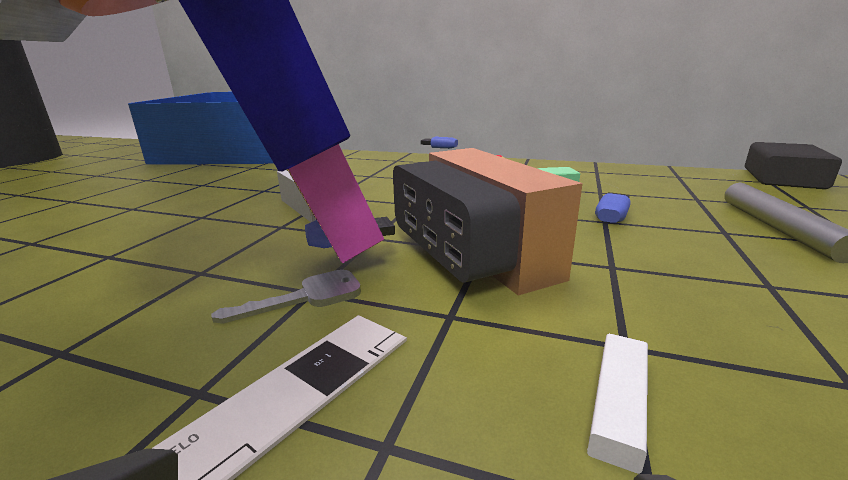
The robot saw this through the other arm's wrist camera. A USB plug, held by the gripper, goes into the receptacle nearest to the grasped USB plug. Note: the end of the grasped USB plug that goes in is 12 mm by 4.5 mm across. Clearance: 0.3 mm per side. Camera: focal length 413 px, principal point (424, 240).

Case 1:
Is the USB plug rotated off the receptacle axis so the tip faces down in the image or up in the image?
Down
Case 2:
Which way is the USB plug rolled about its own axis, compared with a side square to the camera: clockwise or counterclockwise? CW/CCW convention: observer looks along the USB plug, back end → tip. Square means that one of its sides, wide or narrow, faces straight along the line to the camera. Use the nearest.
Clockwise
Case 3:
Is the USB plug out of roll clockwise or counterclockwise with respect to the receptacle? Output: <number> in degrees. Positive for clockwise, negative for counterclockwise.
1
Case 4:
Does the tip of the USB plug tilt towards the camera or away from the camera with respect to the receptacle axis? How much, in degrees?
Towards, 2°
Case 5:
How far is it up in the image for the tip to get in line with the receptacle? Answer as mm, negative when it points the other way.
0.8
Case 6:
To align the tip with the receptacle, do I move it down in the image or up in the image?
Up
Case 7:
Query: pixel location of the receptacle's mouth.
(410, 220)
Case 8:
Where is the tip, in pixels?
(391, 225)
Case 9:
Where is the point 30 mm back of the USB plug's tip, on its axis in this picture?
(324, 233)
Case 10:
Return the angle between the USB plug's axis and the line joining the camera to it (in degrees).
74°
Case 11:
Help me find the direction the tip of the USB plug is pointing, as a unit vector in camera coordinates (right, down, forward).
[0.93, -0.12, 0.35]
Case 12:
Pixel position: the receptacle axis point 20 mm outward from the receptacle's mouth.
(369, 227)
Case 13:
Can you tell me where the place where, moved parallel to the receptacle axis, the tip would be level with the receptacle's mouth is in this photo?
(409, 221)
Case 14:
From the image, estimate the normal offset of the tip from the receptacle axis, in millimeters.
1.5 mm
